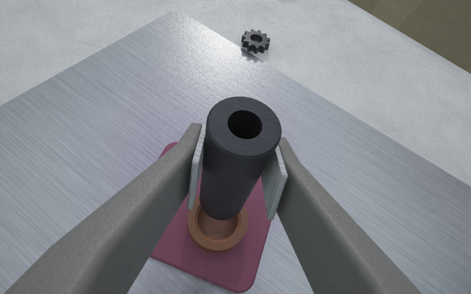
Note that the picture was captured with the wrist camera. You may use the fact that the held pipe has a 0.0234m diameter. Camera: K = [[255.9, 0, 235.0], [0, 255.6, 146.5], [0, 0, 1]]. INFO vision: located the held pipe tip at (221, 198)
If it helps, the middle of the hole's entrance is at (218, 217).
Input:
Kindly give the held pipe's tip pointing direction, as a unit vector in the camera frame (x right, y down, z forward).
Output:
[-0.15, 0.51, 0.85]

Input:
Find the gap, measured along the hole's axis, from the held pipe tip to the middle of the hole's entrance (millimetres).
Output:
22.2

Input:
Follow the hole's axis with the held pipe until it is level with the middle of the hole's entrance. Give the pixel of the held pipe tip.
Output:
(218, 210)

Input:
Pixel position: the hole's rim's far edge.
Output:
(224, 199)

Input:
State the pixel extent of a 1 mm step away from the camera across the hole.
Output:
1.7

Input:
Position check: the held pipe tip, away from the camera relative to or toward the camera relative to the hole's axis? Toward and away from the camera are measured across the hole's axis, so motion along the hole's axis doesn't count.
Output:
Away

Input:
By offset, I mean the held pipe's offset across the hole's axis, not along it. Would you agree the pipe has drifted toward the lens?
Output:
No

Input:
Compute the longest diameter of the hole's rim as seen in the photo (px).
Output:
41

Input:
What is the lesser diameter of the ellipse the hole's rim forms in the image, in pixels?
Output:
41

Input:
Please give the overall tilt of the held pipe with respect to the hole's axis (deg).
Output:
0
